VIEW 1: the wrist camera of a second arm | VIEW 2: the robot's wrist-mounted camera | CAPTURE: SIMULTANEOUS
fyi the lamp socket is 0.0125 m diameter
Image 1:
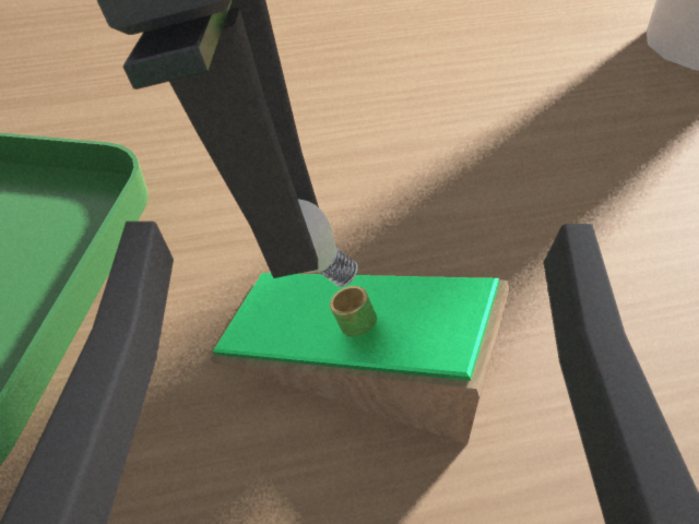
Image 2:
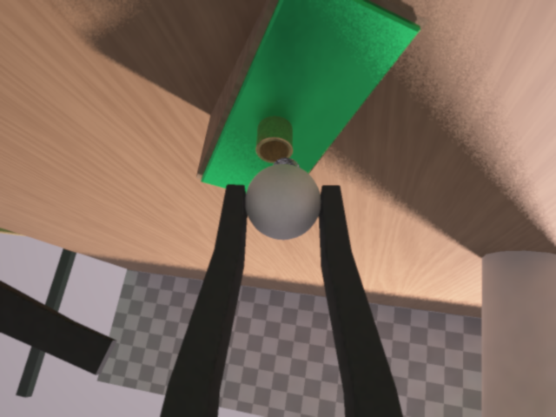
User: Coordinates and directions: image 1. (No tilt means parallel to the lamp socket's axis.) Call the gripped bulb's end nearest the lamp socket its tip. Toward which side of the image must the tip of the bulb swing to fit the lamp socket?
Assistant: Left

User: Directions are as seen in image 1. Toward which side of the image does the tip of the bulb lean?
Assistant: Right

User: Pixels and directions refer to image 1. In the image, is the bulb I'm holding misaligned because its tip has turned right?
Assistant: Yes

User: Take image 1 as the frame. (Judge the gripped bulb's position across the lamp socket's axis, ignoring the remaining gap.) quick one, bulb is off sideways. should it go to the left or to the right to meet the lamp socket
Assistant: to the left

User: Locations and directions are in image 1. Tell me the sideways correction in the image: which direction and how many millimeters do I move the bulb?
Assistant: Left, 3.8 mm

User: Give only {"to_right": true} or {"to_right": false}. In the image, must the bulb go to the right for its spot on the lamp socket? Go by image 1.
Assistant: {"to_right": false}

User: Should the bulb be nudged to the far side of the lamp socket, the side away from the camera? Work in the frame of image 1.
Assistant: No

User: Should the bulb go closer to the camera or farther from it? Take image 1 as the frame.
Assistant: Closer

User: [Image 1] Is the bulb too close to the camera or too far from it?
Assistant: Too far
